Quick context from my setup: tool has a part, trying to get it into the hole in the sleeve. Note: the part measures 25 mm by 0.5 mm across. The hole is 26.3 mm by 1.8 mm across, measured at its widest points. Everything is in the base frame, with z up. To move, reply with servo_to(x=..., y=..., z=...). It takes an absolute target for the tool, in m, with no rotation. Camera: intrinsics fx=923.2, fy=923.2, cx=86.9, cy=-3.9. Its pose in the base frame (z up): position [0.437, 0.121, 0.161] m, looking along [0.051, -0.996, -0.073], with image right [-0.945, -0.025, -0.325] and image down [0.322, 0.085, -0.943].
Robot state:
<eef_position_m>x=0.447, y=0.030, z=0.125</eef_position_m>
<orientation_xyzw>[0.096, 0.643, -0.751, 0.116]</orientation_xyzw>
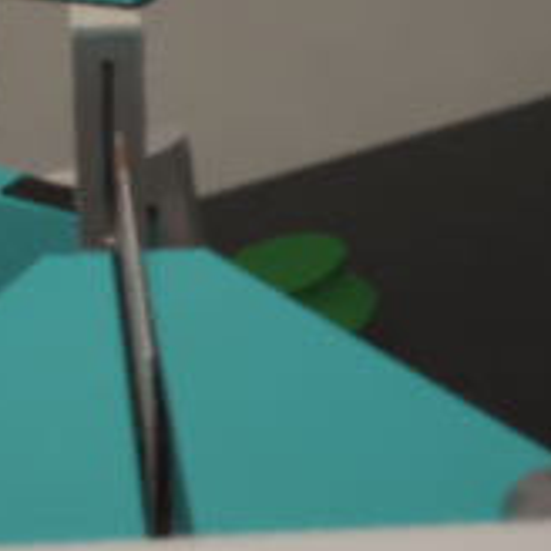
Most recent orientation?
[0.096, 0.643, -0.751, 0.116]
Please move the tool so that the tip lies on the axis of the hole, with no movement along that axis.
servo_to(x=0.447, y=0.030, z=0.125)
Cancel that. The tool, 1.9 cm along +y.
servo_to(x=0.447, y=0.049, z=0.125)
